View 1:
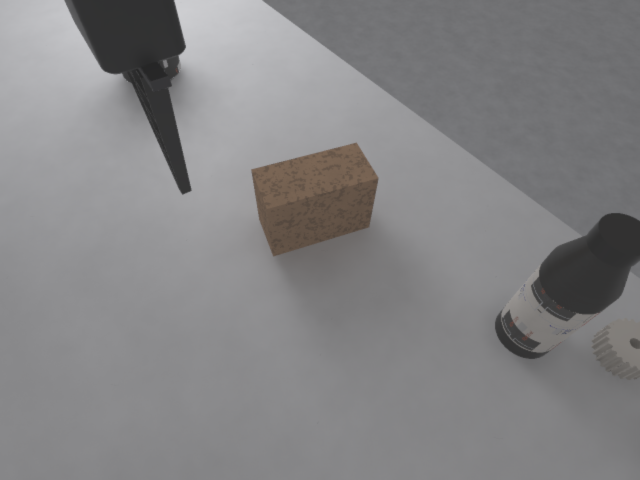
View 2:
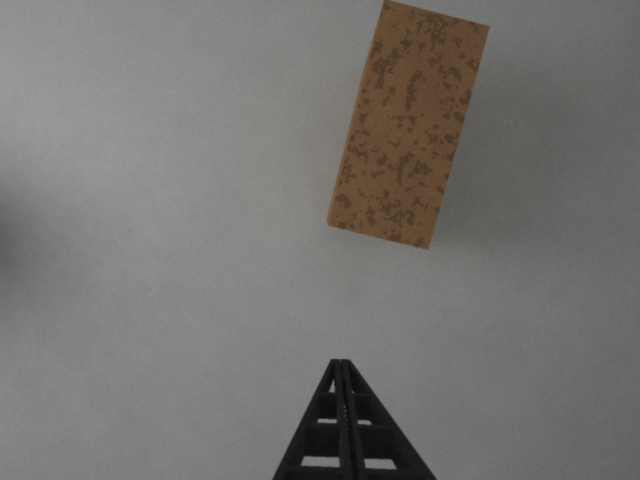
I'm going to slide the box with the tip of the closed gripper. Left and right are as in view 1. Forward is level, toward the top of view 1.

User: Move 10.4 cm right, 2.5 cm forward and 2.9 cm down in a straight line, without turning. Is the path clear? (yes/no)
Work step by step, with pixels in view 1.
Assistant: Path of the gripper's tip: (185, 189) to (319, 191)
Height above the table: 8.5 cm to 5.6 cm
After 6.0 cm, a finger hits the box at (259, 191).
Answer: no
